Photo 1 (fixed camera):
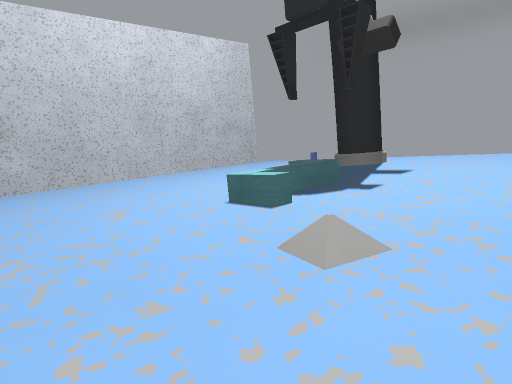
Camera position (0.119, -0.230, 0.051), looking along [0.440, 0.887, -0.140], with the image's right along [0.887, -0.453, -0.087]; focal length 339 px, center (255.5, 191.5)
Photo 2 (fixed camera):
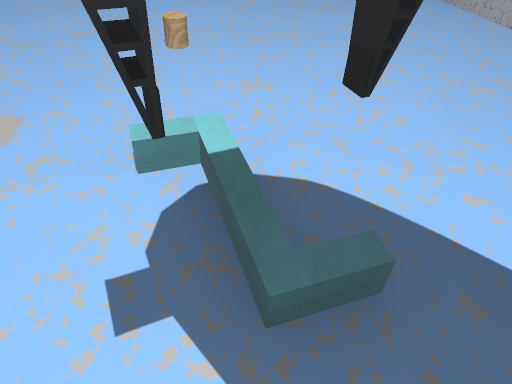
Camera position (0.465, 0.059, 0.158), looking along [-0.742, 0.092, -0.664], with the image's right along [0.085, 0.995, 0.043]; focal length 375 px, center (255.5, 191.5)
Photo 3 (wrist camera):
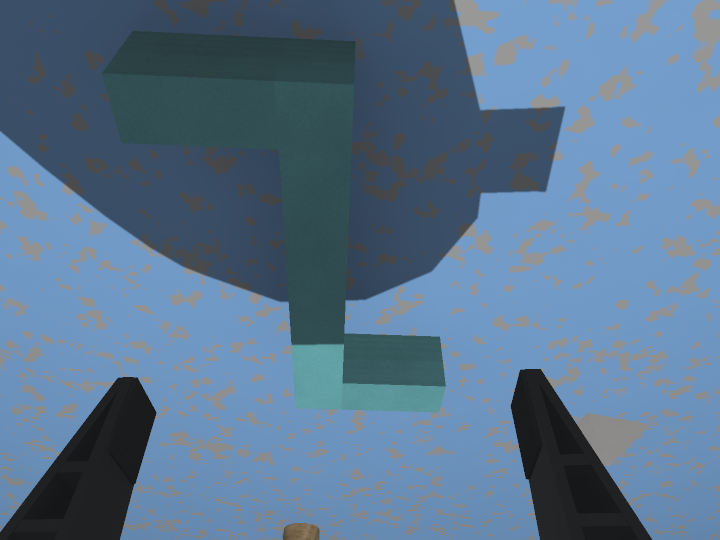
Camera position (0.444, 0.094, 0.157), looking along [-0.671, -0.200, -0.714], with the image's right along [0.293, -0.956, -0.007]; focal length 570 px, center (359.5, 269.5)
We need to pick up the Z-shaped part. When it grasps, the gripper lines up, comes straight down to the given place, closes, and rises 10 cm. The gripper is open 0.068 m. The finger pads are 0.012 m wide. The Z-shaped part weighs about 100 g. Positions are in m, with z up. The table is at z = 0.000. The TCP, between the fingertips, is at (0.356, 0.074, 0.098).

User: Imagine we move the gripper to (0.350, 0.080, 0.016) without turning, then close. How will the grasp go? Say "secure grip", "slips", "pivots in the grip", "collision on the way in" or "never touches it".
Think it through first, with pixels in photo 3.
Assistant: Open fingertips: (201, 163) and (433, 155)
Their height above the table: 0.016 m
Way in: clear.
The fingers overlap it by 0.010 m from their tips.
Width at the pads: 0.020 m
Once gripped, the pads press on it head-on.
Weight: about 100 g
Center of mass: (319, 263), 0.045 m horizontally from the middle of where it's gripped
The pads can hold that.
Answer: secure grip

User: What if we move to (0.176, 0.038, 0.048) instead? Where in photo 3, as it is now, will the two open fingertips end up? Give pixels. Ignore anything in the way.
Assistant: (237, 522) and (380, 521)

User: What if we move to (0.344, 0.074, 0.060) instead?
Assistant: (187, 291) and (462, 284)
